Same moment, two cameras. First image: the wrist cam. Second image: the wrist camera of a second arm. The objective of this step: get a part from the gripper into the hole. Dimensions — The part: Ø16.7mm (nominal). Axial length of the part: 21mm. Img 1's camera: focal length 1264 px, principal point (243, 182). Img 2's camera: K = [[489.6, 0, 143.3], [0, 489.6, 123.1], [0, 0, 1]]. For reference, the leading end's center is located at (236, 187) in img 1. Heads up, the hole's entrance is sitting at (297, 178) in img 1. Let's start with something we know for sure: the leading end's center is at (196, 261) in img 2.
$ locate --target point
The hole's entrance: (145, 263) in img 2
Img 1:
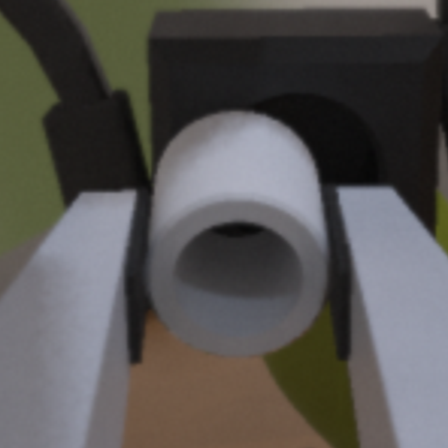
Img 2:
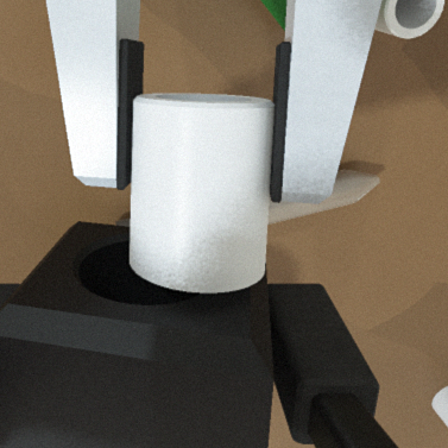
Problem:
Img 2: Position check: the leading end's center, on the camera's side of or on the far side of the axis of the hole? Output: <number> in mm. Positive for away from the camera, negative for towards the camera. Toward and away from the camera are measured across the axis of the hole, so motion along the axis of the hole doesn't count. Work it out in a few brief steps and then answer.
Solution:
Img 2: leading end at (196, 261), hole at (145, 263)
Img 1: leading end at (236, 187), hole at (297, 178)
Let g be the gap along the axis, d the offset away from img 2's camera, and s the offset to the right in img 2
s ≈ 6.3 mm
In img 2 it looks 0.4 mm out along the axis: 0.88 g + 0.47 d - 0.03 s = 0.4
In img 1 it looks 0.1 mm out along the axis: 0.32 g + 0.95 d + 0.02 s = 0.1
Solving: g = 0.8 mm, d = -0.3 mm
Final answer: -0.3

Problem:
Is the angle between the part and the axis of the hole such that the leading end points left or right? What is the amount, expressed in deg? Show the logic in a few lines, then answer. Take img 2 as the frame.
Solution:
Leading end at (196, 261)
20 mm back along its center line: (203, 102)
If it were straight, that would be at (203, 103)
The difference has a component of 0.2 px right
At about 8.51 px/mm, that's 0.2 / 8.51 = 0.0 mm
Its back end leans asin(0.0 / 20) = 0° that way
Final answer: 0 degrees

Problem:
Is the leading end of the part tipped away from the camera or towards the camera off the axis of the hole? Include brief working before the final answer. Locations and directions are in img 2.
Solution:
Leading end at (196, 261)
20 mm back along its center line: (203, 102)
If it were straight, that would be at (203, 103)
The difference has a component of 2.5 px away from the camera
At about 1.46 px/mm, that's 2.5 / 1.46 = 1.7 mm
Its back end leans asin(1.7 / 20) = 5° that way, so its leading end points towards the camera
Final answer: Towards

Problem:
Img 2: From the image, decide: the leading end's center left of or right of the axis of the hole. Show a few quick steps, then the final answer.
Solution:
Leading end at (196, 261), hole at (145, 263)
Gap along the axis ≈ 0.8 mm
Pushed straight in, it lands at (195, 267)
Its miss has a component of 50.4 px right
Scale that way ≈ 7.95 px/mm
Offset = 50.4 / 7.95 = 6.3 mm
Final answer: Right
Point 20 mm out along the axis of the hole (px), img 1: (306, 250)
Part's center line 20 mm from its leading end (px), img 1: (238, 277)
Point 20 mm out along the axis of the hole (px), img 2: (149, 108)
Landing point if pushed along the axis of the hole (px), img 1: (236, 184)
